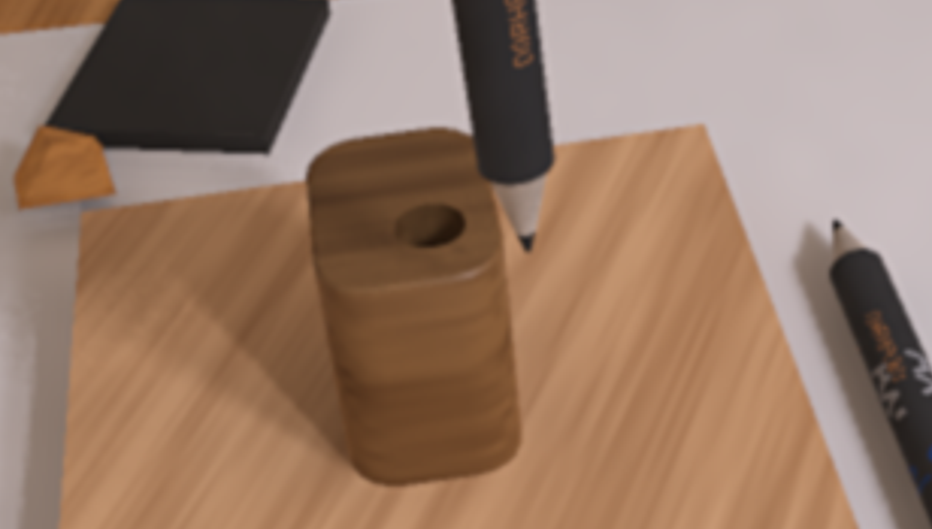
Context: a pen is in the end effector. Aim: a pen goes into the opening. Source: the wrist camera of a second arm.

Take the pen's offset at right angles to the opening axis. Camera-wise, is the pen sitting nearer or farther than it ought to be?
nearer
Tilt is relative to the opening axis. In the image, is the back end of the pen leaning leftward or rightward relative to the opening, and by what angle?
Leftward, 2°
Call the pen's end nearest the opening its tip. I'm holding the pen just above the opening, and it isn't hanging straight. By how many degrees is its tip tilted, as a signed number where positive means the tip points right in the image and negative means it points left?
2°
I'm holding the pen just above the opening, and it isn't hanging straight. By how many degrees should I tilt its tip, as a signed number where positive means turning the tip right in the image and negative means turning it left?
-2°
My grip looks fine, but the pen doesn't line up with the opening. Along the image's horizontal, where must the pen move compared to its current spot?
To the left of it.
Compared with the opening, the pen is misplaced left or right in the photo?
Right
